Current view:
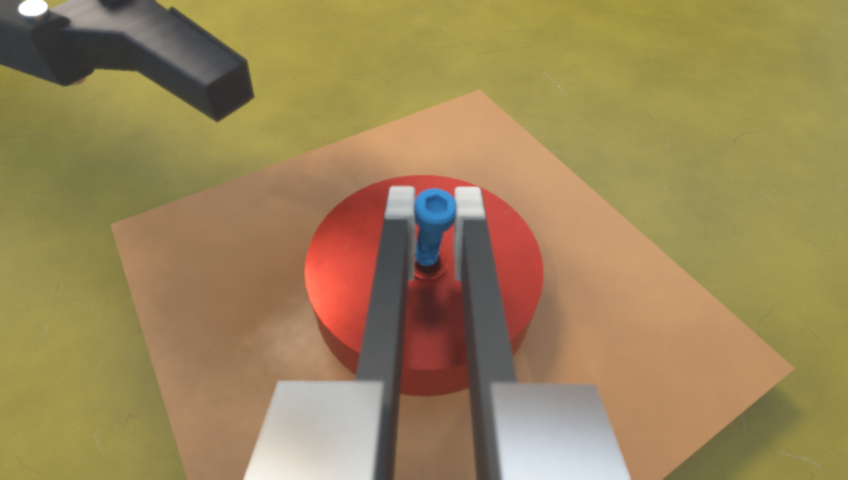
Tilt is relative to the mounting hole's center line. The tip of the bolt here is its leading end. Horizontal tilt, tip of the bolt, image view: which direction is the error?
Left

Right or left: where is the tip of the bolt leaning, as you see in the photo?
left

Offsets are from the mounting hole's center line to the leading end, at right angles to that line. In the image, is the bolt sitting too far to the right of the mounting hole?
No

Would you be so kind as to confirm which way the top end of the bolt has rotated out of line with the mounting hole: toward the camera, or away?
Toward

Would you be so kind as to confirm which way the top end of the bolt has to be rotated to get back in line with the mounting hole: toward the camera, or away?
Away

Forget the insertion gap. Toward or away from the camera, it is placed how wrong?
Too far away from the camera

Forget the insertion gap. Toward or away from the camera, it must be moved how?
Toward the camera

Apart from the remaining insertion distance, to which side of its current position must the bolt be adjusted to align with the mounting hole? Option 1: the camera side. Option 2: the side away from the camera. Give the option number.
1
